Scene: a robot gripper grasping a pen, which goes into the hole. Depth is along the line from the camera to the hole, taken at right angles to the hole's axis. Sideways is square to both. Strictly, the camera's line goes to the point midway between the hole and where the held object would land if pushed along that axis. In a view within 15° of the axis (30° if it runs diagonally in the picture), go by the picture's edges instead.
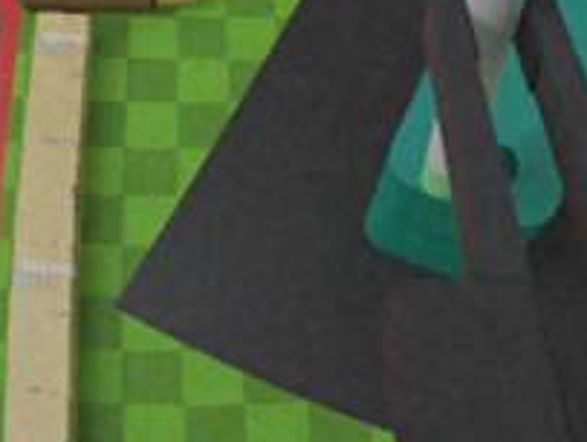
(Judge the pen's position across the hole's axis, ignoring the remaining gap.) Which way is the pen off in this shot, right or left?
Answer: It's off to the left.
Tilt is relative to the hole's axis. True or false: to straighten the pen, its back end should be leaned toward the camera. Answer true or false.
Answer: true
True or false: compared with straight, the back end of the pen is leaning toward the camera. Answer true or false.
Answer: false
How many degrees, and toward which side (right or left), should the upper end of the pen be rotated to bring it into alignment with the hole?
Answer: 6° to the right
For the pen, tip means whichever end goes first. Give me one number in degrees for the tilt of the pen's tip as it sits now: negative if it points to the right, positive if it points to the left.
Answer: -6°
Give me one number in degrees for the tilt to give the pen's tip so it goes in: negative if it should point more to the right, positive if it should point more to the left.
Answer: +6°
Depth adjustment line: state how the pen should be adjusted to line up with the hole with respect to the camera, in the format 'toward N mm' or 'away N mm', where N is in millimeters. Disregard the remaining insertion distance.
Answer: away 13.4 mm
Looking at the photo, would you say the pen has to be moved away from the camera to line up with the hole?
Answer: Yes
